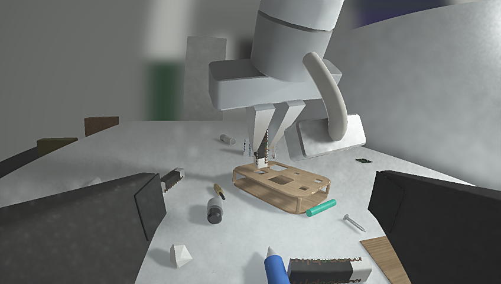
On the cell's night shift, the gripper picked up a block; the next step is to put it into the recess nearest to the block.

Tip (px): [260, 164]
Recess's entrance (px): [260, 171]
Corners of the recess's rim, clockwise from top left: [252, 171], [260, 169], [269, 172], [260, 174]
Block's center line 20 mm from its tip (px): [260, 152]
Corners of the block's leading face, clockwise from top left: [253, 163], [263, 160], [267, 166], [257, 169]
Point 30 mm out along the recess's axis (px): [262, 151]
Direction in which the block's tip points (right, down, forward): [0.02, 0.89, 0.46]
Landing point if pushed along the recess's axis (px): [260, 171]
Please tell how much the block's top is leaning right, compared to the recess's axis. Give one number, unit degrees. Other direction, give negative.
-3
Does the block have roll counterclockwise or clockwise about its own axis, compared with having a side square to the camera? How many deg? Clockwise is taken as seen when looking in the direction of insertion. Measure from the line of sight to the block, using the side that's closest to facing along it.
Unclear from this view: somewhere between 9 degrees counterclockwise and 51 degrees counterclockwise. A closer look or another angle would help.
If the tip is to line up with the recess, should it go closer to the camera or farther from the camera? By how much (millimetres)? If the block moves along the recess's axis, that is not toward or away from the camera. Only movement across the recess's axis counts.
Hard to tell from this view: somewhere between 14.0 mm closer and 4.0 mm farther. A closer look or another angle would help.
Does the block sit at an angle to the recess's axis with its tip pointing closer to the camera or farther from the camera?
Farther
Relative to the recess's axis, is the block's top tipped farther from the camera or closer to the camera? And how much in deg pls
17 degrees closer
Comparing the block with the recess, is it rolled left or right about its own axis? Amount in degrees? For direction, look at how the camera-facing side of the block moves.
Can't tell exactly from this view: somewhere between 48 degrees left and 6 degrees left. I'd look again from closer, or from another side.
